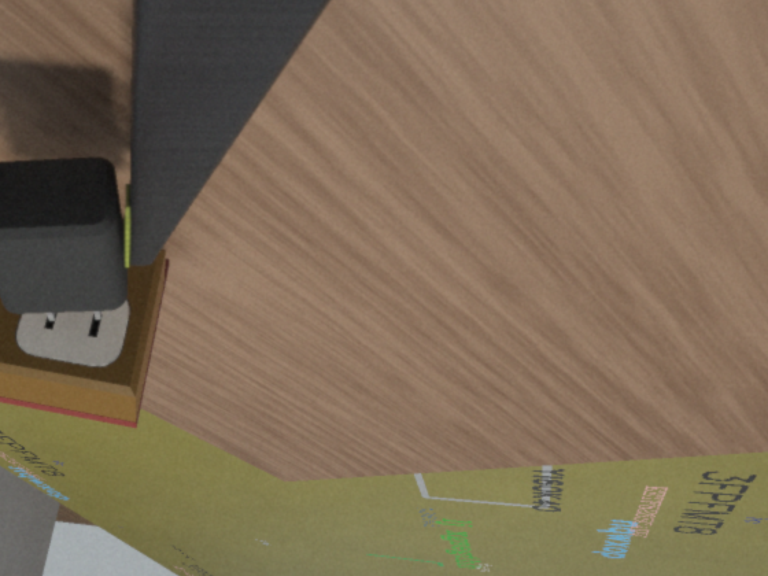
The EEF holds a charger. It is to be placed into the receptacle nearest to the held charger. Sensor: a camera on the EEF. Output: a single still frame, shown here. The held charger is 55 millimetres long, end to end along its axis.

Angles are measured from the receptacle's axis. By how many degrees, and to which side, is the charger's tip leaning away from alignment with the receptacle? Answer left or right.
3 degrees, right
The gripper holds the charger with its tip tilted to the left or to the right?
The tip is tilted to the right.
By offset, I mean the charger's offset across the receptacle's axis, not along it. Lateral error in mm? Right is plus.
1.2 mm
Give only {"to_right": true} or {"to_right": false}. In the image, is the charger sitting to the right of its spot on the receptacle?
{"to_right": true}
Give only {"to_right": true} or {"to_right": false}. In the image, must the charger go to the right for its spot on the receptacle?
{"to_right": false}
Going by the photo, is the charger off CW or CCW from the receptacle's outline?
It's off 12° CCW.
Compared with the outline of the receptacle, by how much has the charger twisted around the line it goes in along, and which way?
Anticlockwise, 12°.
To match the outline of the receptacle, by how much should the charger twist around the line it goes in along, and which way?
Clockwise, 12°.
